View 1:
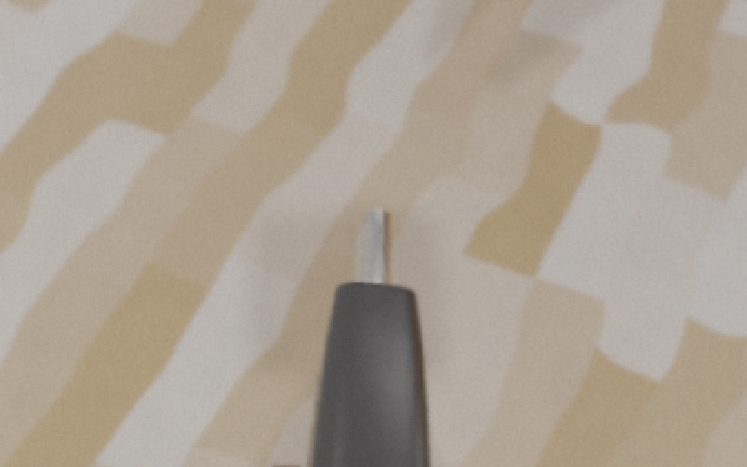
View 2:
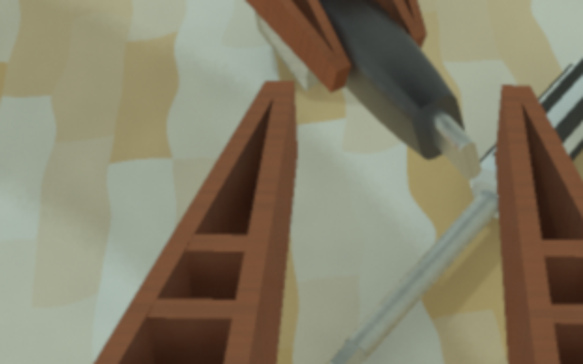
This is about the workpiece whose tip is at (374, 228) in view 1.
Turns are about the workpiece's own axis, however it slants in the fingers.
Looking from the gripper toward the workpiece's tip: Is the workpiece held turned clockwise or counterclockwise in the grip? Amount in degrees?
7° clockwise

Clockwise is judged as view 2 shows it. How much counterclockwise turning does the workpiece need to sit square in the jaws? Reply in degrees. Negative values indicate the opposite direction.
-7
